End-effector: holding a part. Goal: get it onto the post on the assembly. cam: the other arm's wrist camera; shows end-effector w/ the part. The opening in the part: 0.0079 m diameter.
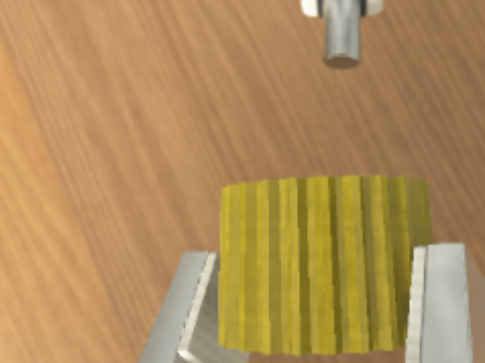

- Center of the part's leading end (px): (324, 187)
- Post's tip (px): (341, 63)
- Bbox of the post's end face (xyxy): [325, 56, 358, 69]
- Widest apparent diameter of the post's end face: 34 px
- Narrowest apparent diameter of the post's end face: 12 px
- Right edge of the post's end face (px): (359, 63)
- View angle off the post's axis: 69 degrees
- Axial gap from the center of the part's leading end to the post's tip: 25 mm
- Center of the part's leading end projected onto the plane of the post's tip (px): (325, 50)

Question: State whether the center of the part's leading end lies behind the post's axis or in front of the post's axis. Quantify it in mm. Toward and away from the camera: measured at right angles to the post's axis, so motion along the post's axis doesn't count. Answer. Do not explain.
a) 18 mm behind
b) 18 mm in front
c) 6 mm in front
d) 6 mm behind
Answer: c

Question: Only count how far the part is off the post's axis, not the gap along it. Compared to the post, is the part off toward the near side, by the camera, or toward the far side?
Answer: Toward the near side, 6 mm.

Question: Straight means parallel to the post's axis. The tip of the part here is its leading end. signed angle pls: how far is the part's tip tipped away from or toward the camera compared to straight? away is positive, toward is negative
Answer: -5°

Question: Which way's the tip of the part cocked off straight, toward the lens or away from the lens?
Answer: Toward

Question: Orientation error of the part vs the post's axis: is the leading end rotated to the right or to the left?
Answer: Left
